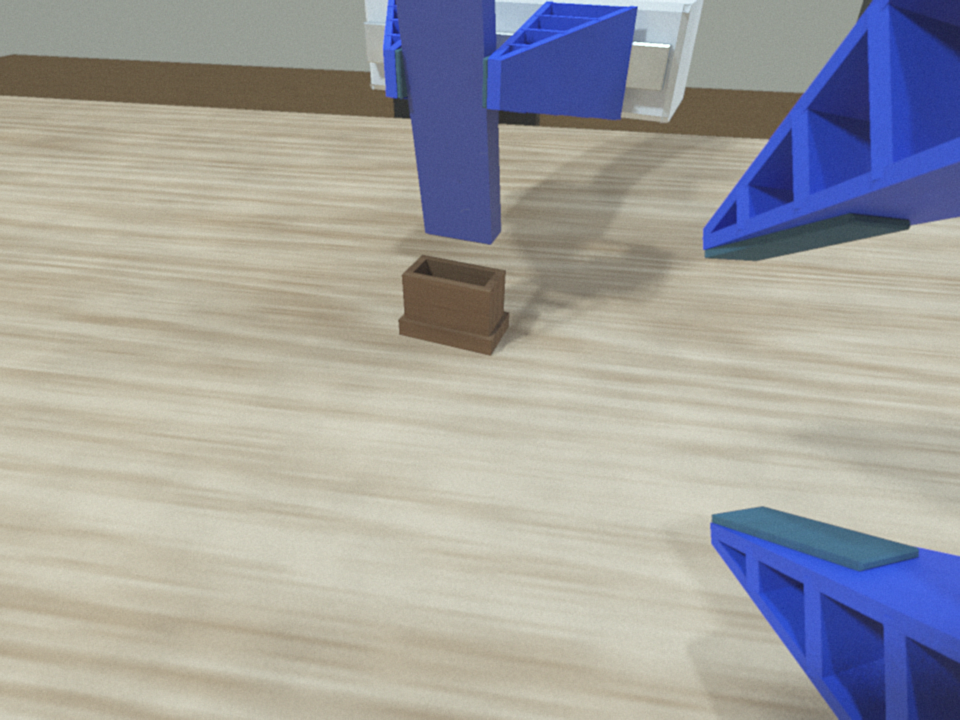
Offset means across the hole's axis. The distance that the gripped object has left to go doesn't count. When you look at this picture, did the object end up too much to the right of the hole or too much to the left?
right
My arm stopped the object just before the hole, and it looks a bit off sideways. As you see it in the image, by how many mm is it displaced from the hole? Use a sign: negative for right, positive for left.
-4 mm
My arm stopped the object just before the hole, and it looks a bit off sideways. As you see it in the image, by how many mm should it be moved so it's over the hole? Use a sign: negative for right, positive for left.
+4 mm
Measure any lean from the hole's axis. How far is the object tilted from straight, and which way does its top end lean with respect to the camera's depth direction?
6 degrees, top end toward the camera
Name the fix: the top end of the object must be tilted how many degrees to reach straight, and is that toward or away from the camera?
6 degrees away from the camera
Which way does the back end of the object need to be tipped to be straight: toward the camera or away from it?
The back end needs to be tipped away from the camera.
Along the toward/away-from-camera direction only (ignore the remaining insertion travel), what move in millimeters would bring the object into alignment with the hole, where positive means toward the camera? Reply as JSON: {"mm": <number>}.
{"mm": 3}
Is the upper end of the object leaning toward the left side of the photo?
Yes
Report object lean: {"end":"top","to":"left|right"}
{"end":"top","to":"left"}
